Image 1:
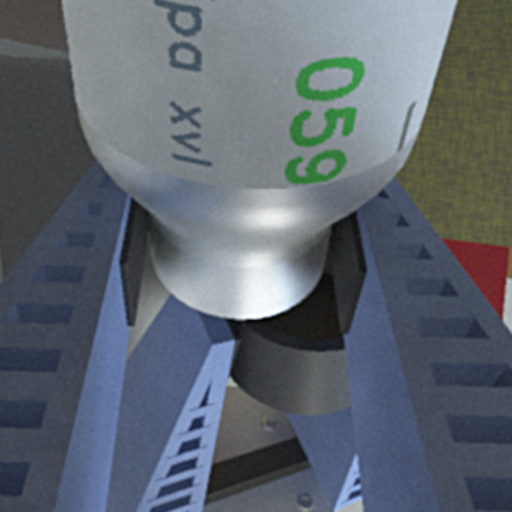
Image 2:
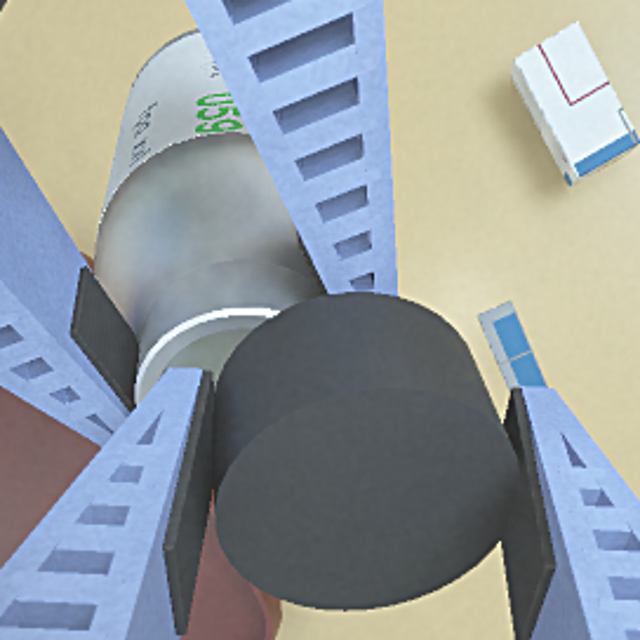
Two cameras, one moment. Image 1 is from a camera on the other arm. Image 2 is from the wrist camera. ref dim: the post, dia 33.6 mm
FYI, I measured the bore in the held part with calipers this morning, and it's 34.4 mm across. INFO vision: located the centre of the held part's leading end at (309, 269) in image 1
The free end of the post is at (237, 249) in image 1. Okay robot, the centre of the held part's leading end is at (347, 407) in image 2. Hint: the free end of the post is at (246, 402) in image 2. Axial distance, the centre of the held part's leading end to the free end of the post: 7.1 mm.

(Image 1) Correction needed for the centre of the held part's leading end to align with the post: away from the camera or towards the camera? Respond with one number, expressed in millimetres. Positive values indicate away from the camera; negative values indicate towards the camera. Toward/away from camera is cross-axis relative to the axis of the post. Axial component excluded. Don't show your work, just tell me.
-4

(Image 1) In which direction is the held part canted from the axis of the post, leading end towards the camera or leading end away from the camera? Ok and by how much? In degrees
1 deg away

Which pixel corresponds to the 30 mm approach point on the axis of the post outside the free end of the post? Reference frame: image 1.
(231, 340)

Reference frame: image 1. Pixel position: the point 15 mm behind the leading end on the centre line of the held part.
(303, 315)

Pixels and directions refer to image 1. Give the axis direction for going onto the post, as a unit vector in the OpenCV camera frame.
[0.04, -0.78, -0.63]

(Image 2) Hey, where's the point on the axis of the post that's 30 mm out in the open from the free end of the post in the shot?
(253, 552)

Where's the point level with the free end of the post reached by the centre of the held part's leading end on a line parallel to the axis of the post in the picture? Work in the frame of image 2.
(342, 377)

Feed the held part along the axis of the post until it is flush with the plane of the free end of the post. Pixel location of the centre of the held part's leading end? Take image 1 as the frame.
(314, 245)

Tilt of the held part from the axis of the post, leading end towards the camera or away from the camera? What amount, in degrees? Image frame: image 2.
2 deg away

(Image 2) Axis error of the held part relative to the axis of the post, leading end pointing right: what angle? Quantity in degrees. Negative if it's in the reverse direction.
-1
